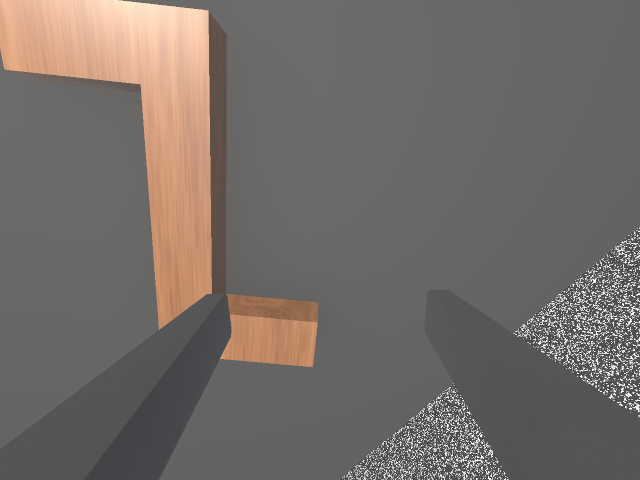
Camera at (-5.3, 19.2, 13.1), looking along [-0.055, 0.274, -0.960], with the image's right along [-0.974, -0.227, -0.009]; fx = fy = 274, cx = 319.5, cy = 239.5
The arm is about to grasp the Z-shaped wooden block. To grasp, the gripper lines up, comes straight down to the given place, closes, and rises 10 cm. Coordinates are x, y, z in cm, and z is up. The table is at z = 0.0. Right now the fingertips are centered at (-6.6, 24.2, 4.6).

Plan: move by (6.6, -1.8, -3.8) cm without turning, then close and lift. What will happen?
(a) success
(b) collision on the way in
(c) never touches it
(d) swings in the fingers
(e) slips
a

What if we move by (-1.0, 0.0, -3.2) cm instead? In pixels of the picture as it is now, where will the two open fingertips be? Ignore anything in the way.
(272, 281) and (421, 278)

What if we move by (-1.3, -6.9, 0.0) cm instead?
(306, 117) and (549, 110)
